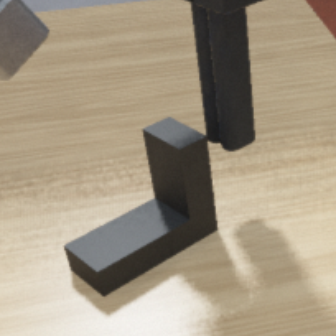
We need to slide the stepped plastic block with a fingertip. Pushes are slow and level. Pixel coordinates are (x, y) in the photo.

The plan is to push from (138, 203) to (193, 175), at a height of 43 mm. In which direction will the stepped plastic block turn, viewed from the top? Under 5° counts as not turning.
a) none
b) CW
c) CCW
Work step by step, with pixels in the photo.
In the photo, it goes mostly right.
The center of mass is at (157, 211). Projected to the push's height, it's at (151, 176).
The push's line passes below the center of mass.
Pushing right, below the center of mass, turns it counterclockwise.
Answer: c
